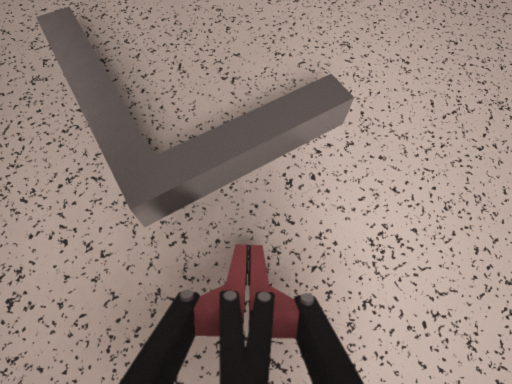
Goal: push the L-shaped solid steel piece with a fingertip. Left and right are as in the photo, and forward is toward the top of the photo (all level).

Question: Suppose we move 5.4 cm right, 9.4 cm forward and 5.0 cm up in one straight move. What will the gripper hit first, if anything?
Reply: Nothing

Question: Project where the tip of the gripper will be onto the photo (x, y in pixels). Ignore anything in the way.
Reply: (366, 31)

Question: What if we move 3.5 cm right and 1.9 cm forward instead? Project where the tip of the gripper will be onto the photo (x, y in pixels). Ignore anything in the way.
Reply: (317, 218)

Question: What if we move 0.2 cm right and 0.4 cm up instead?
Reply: (253, 253)

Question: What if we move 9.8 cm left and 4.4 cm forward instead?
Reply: (62, 171)

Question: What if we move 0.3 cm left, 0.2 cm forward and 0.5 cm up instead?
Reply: (243, 247)

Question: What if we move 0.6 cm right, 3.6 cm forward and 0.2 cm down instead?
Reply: (260, 189)

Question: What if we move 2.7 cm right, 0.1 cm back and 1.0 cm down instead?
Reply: (301, 264)
